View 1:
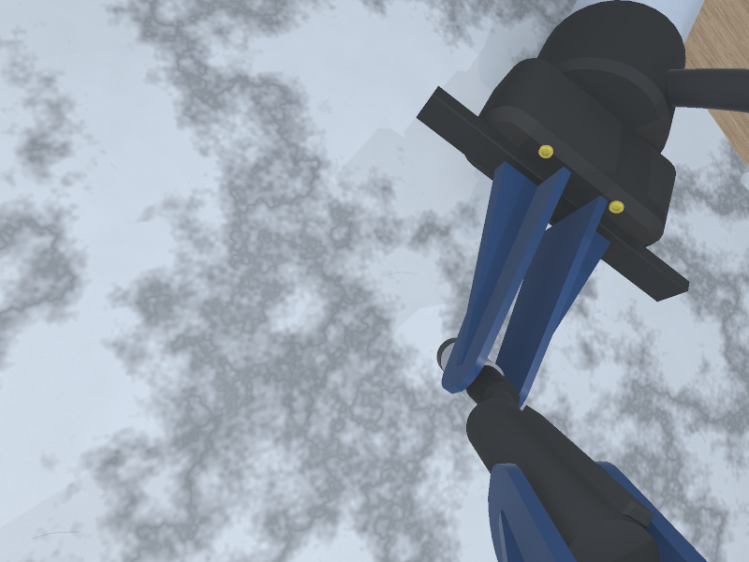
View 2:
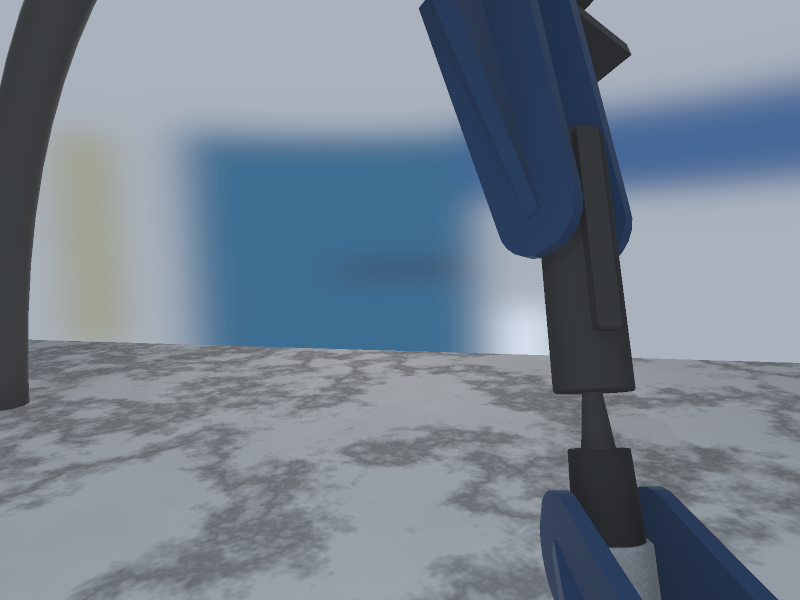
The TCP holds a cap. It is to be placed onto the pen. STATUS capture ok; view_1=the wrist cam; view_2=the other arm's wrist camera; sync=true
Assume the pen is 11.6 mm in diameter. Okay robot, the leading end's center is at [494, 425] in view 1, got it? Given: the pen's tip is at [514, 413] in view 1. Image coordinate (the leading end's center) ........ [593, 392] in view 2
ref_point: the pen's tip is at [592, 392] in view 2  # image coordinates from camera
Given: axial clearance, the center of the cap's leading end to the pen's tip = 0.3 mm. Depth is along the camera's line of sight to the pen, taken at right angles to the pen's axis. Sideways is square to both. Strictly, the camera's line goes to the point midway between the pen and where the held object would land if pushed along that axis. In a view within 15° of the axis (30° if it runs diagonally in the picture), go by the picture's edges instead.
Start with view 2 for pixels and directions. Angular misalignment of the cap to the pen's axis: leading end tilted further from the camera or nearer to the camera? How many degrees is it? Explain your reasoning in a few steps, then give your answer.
Leading end at [593, 392]
30 mm back along its center line: [577, 242]
If it were straight, that would be at [576, 242]
The difference has a component of 0.8 px further from the camera
At about 1.5 px/mm, that's 0.8 / 1.5 = 0.5 mm
Its tail end leans asin(0.5 / 30) = 1° that way, so its leading end points nearer to the camera
Answer: Nearer, 1°
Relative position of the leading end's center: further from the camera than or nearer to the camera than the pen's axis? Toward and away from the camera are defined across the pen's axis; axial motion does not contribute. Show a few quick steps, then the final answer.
View 2: leading end at [593, 392], pen at [592, 392]
View 1: leading end at [494, 425], pen at [514, 413]
Let g be the gap along the axis, d the offset away from view 2's camera, and s the offset to the right in view 2
s ≈ 0.3 mm
In view 2 it looks 0.1 mm out along the axis: 1.0 g - 0.04 d = 0.1
In view 1 it looks 5.7 mm across the axis (down is positive): 0.97 d - 0.24 s = 5.7
Solving: g = 0.3 mm, d = 6.0 mm
Answer: Further
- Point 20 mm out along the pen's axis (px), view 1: [550, 448]
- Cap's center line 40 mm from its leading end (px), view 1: [571, 519]
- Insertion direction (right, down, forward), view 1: [-0.10, -0.09, 0.99]
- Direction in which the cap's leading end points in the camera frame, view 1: [-0.08, -0.09, 0.99]
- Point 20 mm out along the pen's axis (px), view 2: [579, 284]
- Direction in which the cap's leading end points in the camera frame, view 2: [0.02, 0.97, -0.24]
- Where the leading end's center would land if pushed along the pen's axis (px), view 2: [593, 393]
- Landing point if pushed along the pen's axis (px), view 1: [494, 425]
